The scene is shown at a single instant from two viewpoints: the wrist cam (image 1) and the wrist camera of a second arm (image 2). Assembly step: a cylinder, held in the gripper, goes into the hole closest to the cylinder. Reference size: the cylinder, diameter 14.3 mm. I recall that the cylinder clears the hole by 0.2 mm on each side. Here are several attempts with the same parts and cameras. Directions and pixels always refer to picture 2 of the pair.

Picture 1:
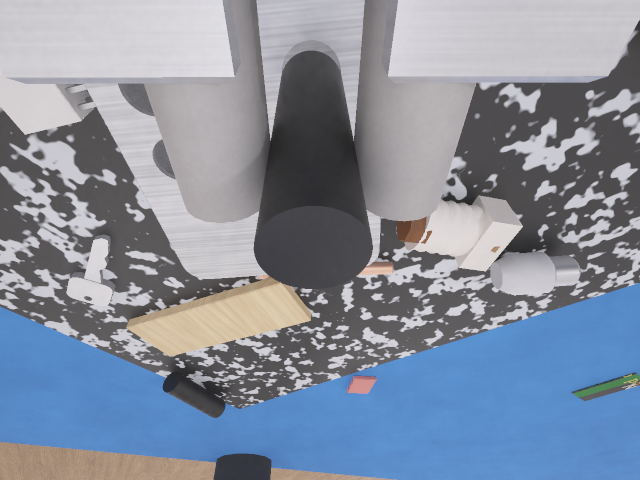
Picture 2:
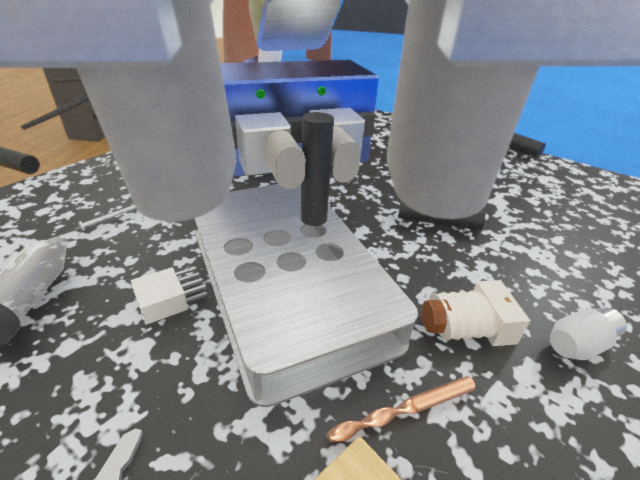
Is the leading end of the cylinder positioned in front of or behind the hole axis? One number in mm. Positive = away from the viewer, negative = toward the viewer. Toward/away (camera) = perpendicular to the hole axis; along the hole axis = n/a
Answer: 0.0
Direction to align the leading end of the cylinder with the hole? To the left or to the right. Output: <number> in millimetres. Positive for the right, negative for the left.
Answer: 0.0
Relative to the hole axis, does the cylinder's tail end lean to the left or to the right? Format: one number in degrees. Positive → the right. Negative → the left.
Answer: 0.0
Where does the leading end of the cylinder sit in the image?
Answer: [313, 218]
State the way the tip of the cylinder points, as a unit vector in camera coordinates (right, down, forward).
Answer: [-0.05, 0.80, 0.60]

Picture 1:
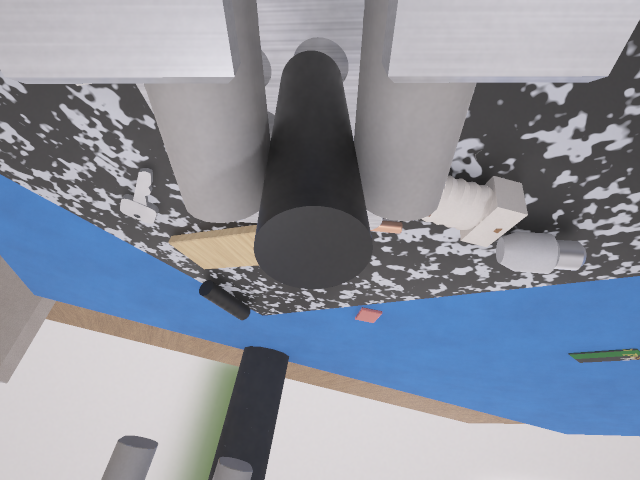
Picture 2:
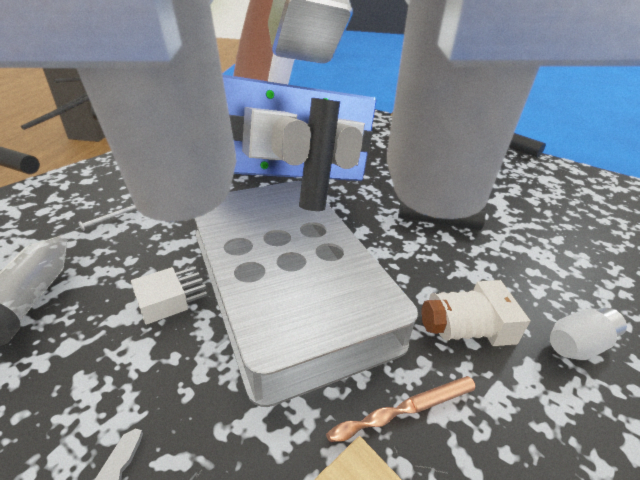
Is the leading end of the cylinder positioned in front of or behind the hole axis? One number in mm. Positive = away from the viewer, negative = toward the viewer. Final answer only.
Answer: +3.0
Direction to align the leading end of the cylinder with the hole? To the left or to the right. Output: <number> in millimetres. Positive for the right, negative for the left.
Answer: +1.2
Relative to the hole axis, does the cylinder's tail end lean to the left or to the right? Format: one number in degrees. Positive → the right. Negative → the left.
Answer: +4.8
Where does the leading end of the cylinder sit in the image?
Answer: [312, 207]
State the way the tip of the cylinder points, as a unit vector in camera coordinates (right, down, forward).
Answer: [-0.13, 0.93, 0.34]

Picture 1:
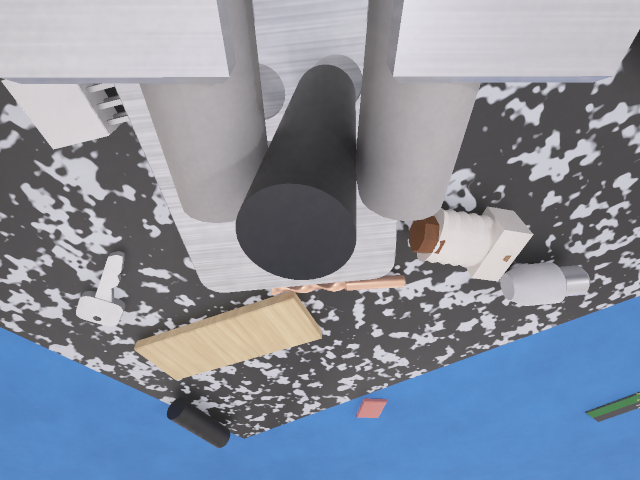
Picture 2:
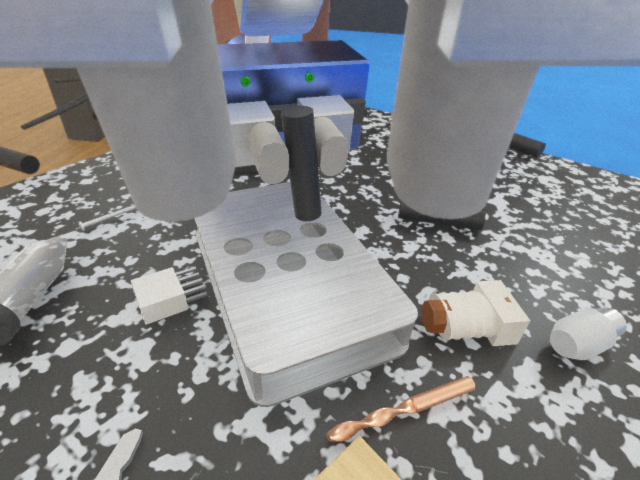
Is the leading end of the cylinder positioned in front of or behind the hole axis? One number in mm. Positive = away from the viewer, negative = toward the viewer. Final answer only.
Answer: -0.8
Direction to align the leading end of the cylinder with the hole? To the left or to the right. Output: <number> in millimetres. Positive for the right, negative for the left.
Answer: +3.1
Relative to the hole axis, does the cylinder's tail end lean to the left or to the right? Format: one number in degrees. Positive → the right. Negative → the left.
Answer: -6.7
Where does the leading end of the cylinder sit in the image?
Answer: [308, 213]
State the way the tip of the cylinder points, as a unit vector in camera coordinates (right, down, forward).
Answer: [0.07, 0.78, 0.62]

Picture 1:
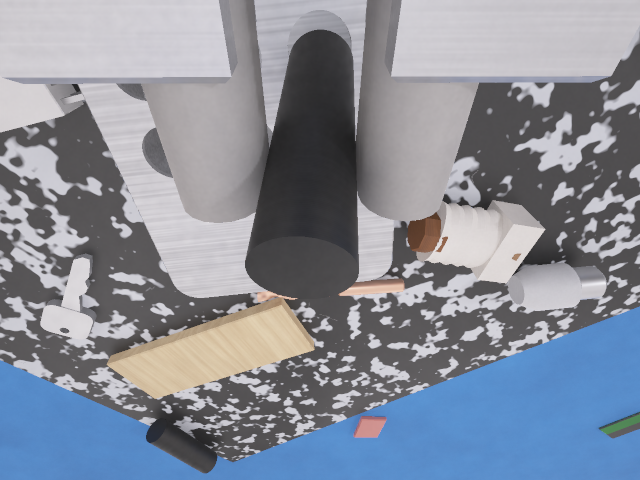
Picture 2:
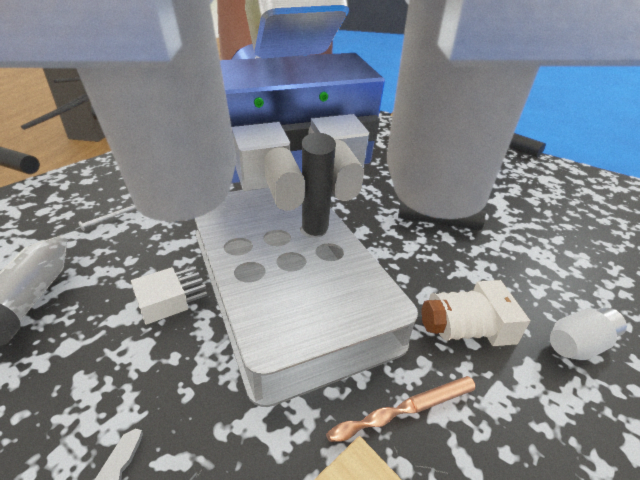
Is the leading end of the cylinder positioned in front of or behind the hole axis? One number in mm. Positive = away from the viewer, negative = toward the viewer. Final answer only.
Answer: -2.4
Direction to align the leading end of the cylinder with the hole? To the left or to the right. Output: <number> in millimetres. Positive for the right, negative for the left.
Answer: -0.9
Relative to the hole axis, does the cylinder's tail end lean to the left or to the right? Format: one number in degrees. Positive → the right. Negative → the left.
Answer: -0.2
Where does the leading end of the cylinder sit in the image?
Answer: [315, 225]
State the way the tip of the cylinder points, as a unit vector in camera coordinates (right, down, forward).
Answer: [-0.04, 0.60, 0.80]

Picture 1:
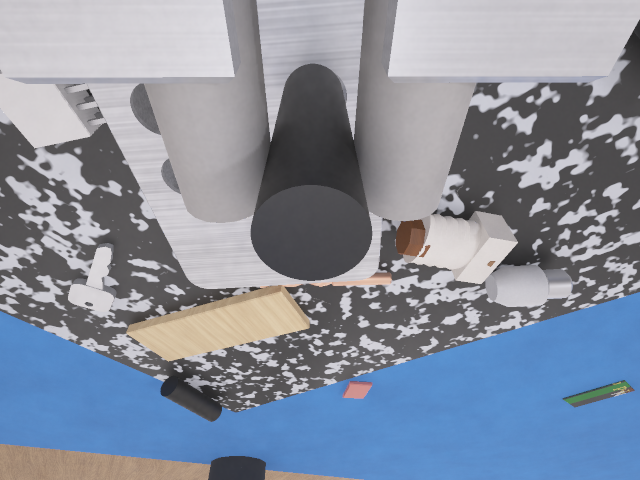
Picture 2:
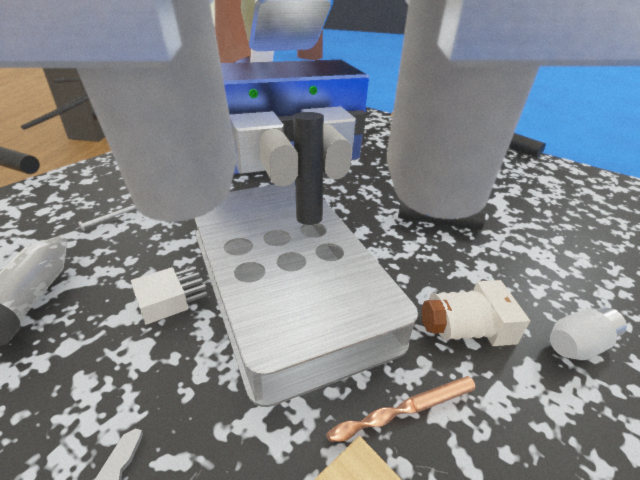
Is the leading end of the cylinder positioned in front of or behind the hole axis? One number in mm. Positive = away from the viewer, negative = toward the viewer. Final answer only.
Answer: +2.2
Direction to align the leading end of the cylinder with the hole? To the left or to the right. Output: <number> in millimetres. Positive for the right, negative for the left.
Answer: +2.4
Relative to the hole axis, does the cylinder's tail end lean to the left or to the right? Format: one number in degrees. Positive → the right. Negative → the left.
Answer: -2.3
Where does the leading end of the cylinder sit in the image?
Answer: [309, 218]
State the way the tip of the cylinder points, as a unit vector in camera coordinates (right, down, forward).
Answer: [-0.01, 0.85, 0.53]

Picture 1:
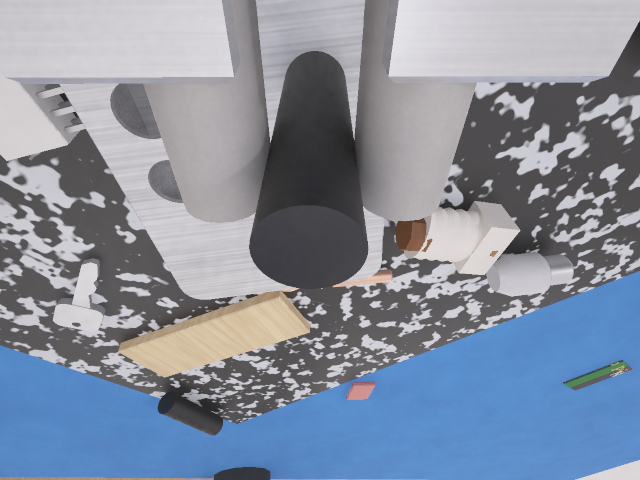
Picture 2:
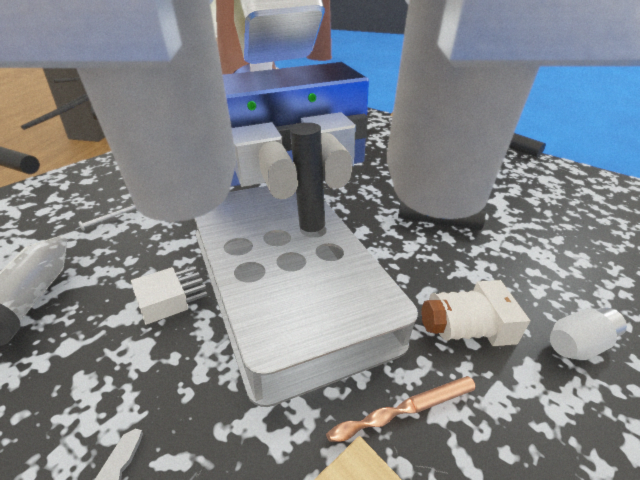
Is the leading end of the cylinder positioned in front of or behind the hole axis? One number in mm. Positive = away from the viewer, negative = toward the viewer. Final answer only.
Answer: +2.0
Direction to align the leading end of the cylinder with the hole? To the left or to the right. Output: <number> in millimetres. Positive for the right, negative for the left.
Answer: +0.7
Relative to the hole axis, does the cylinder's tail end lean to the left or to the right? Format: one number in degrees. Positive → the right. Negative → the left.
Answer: -5.2
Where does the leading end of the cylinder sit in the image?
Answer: [312, 224]
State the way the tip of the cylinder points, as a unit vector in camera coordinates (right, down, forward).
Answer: [0.05, 0.78, 0.62]
